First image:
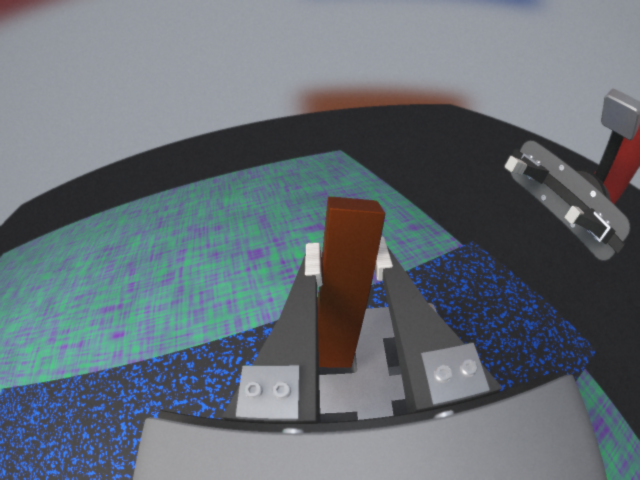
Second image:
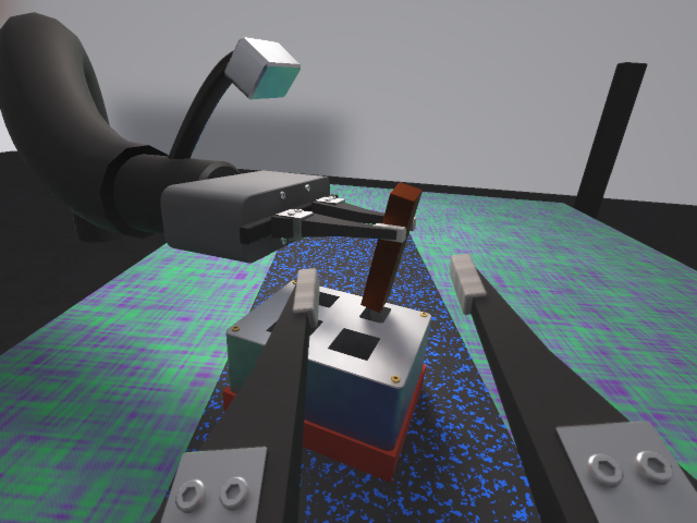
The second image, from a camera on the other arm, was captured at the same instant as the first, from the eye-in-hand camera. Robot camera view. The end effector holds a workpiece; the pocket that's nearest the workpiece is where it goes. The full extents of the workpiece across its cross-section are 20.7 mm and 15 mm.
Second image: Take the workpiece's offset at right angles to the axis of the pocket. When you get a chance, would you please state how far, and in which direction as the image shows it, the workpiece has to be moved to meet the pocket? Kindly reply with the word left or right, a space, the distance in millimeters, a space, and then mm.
right 1 mm
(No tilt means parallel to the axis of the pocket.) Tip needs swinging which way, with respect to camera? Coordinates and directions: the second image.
Toward the camera.
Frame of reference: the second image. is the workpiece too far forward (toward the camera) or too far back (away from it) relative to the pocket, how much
too far back, 3 mm
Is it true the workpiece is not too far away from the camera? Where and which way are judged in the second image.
No
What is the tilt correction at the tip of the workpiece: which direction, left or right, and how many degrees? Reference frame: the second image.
Right, 8°
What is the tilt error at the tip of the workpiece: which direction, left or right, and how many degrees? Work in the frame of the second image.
Left, 8°
